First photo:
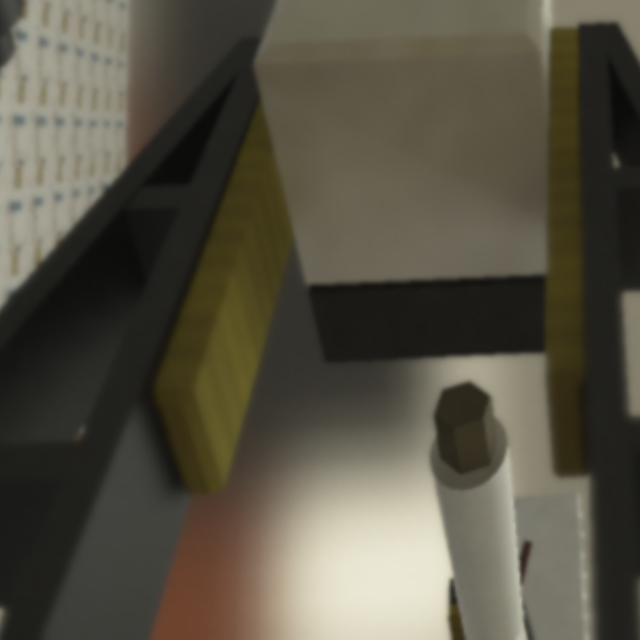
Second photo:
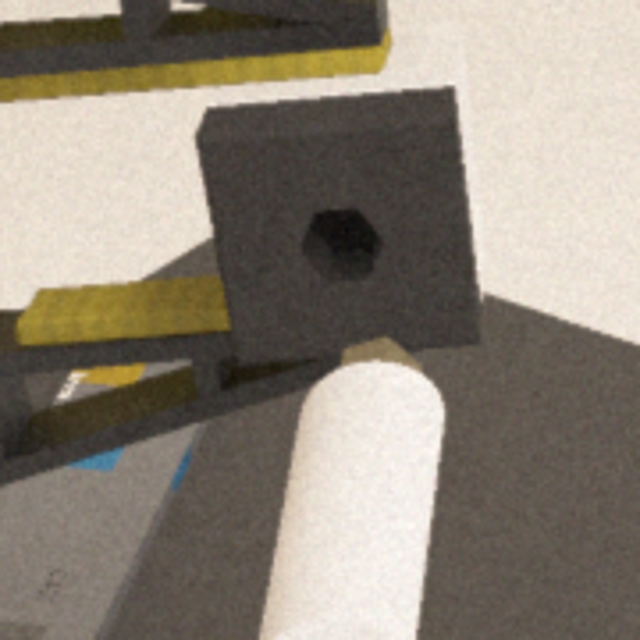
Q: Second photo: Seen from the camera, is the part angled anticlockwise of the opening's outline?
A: Yes
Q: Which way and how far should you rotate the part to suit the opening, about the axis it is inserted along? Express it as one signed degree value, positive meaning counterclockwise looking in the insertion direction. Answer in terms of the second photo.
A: -12°
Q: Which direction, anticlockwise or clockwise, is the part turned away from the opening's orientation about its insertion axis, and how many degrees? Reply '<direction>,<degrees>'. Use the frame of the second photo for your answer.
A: anticlockwise,12
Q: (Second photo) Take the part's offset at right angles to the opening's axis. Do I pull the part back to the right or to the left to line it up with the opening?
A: left
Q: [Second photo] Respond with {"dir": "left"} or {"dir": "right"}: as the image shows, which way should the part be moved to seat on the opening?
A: {"dir": "left"}
